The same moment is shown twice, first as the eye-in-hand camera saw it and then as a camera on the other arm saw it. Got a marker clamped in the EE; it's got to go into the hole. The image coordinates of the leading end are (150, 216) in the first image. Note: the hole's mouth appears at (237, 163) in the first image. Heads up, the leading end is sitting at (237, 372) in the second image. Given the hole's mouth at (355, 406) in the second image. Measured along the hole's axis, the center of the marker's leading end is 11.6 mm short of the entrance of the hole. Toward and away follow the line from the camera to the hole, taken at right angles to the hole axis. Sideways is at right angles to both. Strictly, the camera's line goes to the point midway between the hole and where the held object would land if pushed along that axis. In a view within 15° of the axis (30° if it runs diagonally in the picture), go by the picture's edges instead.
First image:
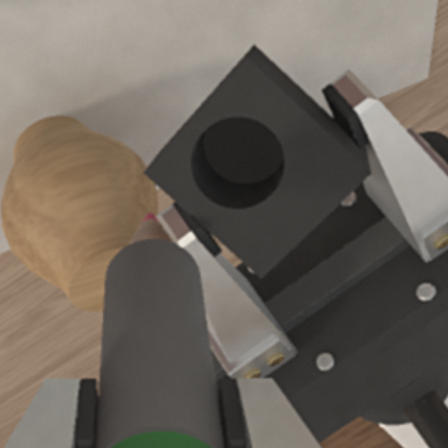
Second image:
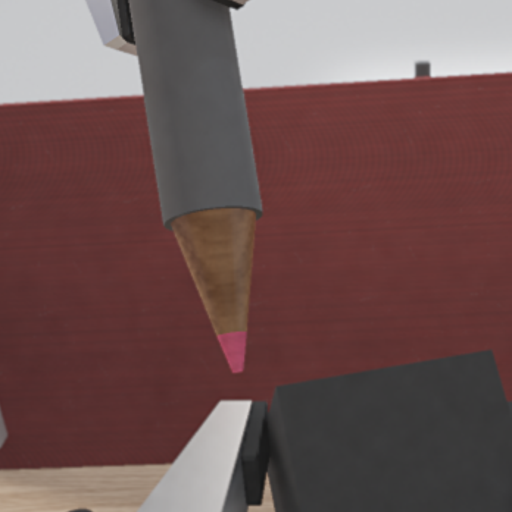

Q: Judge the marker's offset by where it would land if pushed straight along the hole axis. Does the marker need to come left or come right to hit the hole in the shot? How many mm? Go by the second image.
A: Right, 19 mm
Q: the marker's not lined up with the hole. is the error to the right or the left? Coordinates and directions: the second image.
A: to the left
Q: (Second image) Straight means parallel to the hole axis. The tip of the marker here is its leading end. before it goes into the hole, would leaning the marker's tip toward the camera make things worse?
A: no
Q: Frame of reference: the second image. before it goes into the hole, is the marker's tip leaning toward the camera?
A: no
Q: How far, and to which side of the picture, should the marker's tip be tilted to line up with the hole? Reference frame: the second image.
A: 3° to the right
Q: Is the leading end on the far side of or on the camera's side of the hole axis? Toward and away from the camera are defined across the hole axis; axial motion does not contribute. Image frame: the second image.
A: far side
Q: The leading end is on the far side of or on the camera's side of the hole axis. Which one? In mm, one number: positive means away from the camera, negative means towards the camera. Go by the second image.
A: 4
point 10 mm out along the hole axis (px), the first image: (232, 175)
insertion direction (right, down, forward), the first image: [0.22, -0.39, 0.90]
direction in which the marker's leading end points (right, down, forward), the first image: [0.02, -0.53, 0.85]
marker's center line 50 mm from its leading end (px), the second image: (195, 100)
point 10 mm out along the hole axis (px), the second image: (342, 352)
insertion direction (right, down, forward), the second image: [0.23, 0.94, -0.27]
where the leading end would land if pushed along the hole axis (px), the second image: (249, 434)
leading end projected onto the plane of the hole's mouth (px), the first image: (159, 201)
